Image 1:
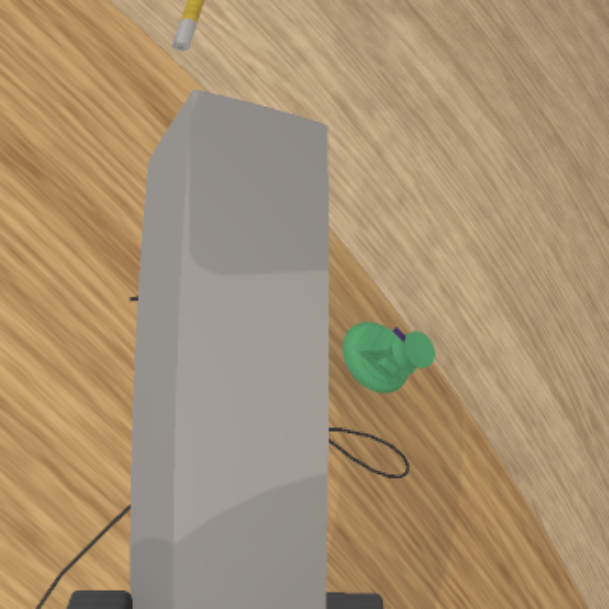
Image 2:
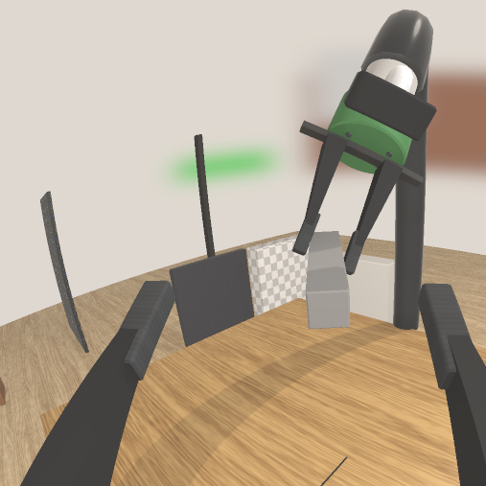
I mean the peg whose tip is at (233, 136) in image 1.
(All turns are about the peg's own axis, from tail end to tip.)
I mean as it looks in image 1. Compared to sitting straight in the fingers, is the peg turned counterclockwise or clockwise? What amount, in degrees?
clockwise, 27°
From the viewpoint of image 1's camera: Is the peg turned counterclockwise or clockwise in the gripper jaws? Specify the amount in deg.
clockwise, 27°
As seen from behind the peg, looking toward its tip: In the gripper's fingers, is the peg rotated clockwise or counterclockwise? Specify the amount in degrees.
clockwise, 27°
